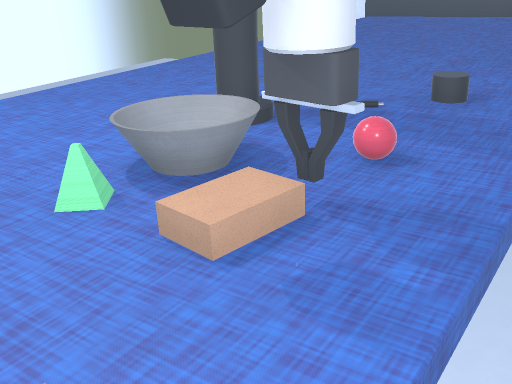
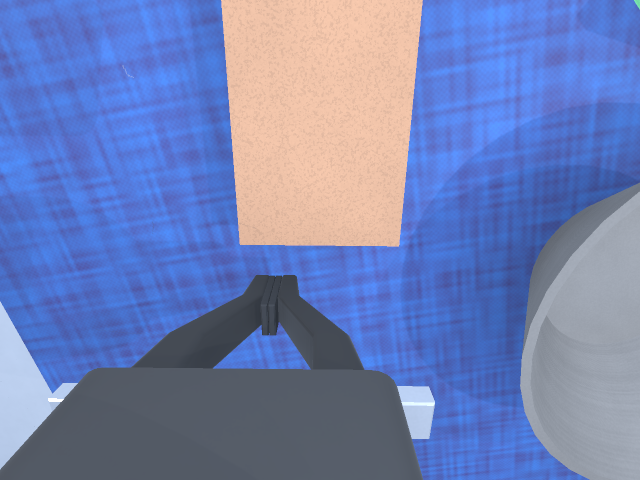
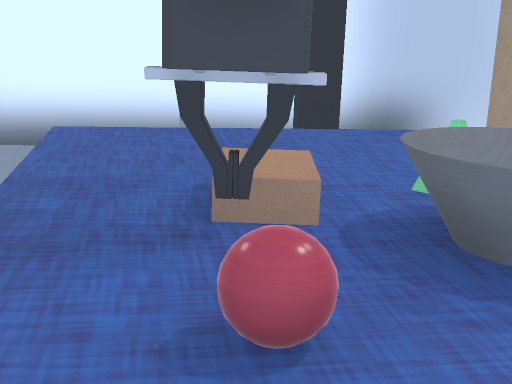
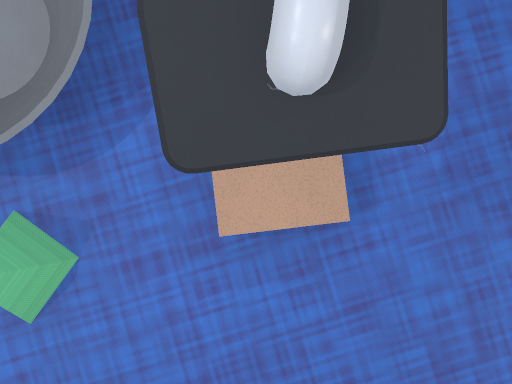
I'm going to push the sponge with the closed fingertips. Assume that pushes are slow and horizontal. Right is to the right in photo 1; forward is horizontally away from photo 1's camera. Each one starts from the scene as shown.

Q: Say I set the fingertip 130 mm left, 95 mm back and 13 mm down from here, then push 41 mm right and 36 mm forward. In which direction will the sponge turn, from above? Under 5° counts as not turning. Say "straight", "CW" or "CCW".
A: straight

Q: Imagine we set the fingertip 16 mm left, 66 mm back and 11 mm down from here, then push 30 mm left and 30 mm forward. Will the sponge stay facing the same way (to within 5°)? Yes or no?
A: No

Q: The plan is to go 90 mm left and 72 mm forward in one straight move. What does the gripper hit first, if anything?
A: The bowl
